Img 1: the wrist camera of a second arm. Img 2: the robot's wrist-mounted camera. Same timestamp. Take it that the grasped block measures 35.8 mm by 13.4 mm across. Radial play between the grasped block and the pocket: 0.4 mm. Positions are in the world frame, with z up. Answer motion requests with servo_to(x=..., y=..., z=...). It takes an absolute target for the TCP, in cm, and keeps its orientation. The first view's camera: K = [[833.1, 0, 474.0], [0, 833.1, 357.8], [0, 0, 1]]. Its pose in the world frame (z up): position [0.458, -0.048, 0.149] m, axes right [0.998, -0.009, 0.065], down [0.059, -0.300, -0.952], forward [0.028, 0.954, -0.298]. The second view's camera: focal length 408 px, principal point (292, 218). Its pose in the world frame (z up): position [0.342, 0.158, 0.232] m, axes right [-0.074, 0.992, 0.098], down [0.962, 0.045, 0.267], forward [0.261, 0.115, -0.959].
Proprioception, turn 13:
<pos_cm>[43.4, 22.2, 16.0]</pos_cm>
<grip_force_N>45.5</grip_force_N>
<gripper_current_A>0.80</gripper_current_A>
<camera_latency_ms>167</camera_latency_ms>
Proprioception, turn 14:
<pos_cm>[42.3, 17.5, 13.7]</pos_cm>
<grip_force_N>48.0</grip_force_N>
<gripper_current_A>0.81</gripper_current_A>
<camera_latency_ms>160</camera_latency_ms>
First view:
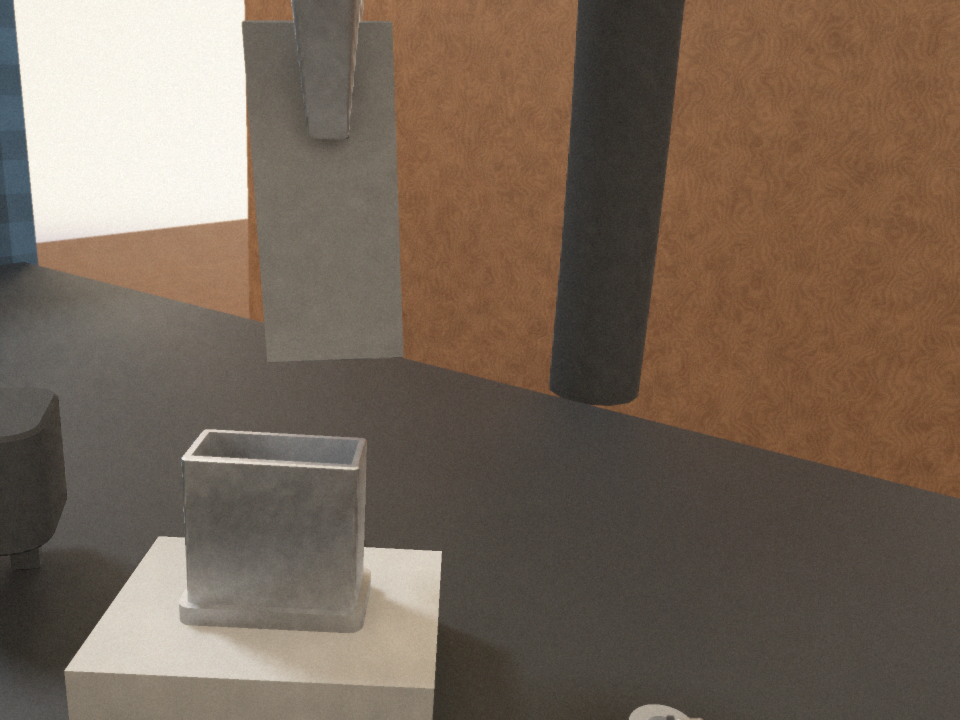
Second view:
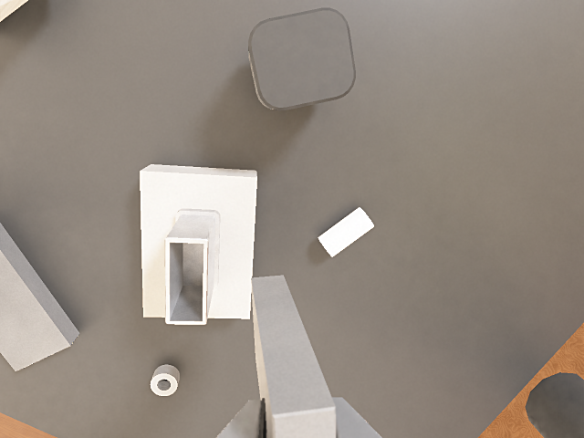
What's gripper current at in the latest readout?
0.81 A

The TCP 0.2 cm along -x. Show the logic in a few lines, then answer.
Now at [42.3, 17.5, 13.7]
Move by [-0.2, 0.0, 0.0]
x: 42.3 - 0.2 = 42.1
y: 17.5 + 0.0 = 17.5
z: 13.7 + 0.0 = 13.7
Answer: servo_to(x=42.1, y=17.5, z=13.7)

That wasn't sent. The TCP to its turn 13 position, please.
servo_to(x=43.4, y=22.2, z=16.0)

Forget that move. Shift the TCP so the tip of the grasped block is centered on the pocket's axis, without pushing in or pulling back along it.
servo_to(x=41.4, y=13.9, z=13.7)
